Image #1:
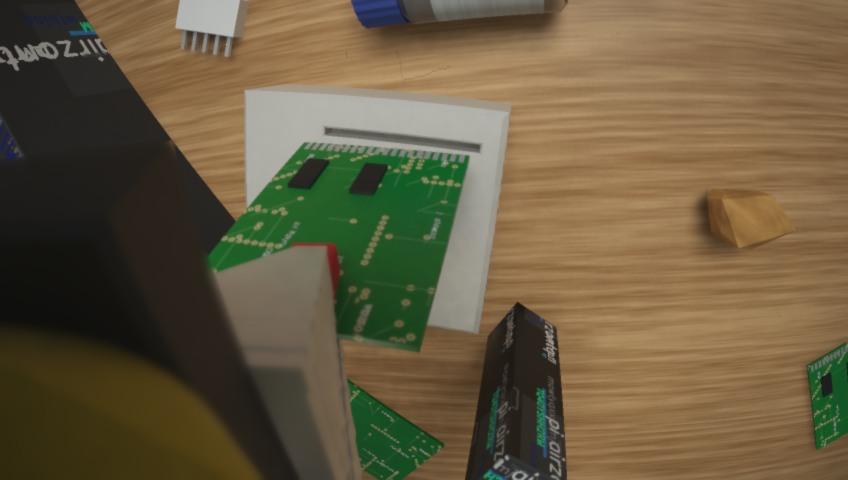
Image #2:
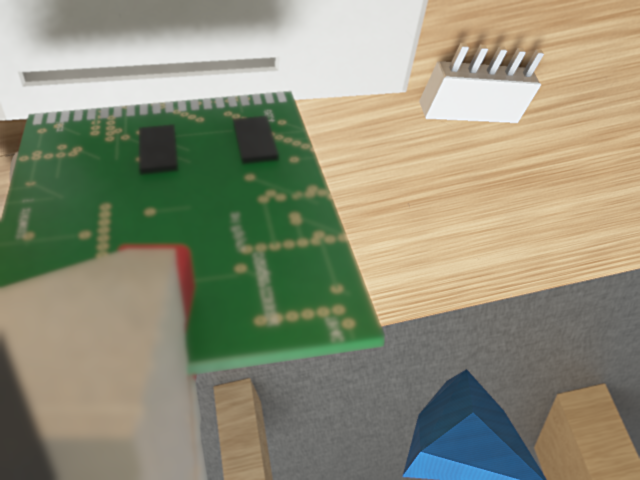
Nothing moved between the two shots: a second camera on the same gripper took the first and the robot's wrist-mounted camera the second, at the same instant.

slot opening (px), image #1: (399, 139)
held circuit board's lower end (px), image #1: (383, 150)
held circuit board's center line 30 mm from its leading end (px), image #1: (342, 220)
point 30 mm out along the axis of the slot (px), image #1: (363, 162)
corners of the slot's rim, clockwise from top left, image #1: (323, 127), (480, 144), (479, 153), (323, 135)
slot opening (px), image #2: (153, 71)
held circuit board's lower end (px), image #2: (164, 105)
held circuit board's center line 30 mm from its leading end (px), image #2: (170, 210)
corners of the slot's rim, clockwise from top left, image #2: (21, 73), (276, 58), (275, 68), (25, 84)
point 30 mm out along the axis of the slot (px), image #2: (165, 206)
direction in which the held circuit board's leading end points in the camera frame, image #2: [-0.20, -0.60, 0.78]
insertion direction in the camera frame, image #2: [-0.19, -0.80, 0.57]
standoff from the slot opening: 10.0 mm
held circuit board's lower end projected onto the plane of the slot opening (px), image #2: (160, 65)
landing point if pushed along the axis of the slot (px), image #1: (394, 143)
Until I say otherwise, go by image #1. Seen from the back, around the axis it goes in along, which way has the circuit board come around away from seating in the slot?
Counterclockwise
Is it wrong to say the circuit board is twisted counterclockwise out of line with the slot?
No
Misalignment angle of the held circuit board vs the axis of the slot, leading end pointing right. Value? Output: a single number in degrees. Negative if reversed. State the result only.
0.8
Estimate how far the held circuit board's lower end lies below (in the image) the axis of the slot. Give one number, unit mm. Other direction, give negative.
1.1
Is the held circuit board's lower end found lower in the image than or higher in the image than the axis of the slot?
lower
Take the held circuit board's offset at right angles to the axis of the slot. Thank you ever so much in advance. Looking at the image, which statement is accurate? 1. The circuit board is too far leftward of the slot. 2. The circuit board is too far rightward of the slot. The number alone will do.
1
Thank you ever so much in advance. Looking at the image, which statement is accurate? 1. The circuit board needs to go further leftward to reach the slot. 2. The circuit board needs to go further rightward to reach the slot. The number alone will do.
2
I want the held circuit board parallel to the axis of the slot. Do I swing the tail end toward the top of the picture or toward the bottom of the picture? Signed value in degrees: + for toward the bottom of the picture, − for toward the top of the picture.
-16.4
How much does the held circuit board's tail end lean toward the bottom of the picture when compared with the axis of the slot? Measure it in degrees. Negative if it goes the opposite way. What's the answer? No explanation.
16.4
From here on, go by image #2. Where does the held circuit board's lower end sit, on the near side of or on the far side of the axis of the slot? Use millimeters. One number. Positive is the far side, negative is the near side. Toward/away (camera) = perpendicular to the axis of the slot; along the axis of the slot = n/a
-1.2
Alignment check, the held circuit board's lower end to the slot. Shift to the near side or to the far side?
far side
